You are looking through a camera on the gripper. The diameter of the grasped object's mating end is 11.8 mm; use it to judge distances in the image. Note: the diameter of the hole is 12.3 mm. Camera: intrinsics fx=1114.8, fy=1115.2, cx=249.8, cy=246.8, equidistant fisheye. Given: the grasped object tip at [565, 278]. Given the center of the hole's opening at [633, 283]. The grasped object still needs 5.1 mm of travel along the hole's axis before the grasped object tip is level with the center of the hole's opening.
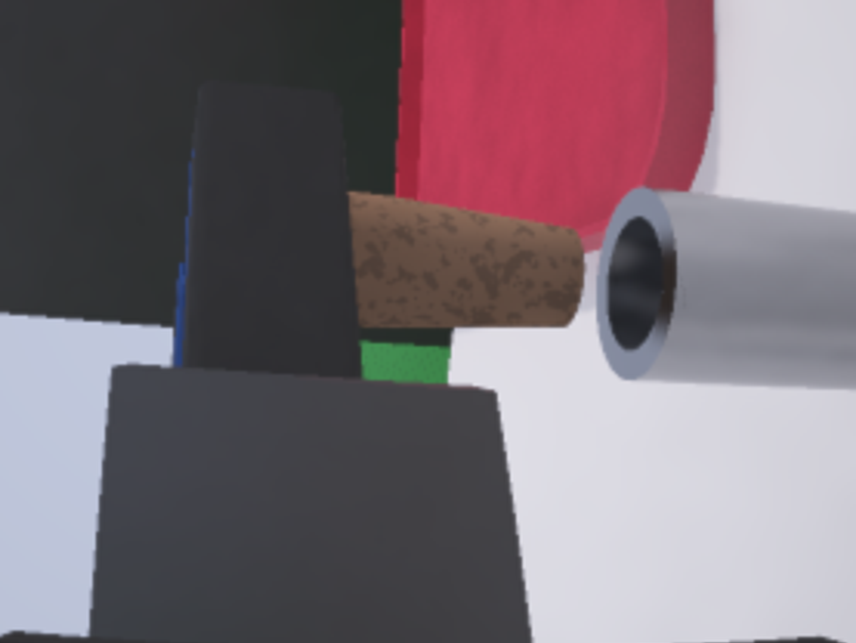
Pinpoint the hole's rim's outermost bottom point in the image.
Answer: [627, 351]
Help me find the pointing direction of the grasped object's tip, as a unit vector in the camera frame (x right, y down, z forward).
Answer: [0.99, 0.09, 0.08]
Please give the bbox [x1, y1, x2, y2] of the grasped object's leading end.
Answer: [548, 228, 584, 327]
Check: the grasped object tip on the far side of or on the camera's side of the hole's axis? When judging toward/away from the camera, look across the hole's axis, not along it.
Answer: far side
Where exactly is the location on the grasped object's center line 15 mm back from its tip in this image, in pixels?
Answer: [411, 264]
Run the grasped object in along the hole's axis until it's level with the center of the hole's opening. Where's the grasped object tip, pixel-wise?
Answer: [615, 281]
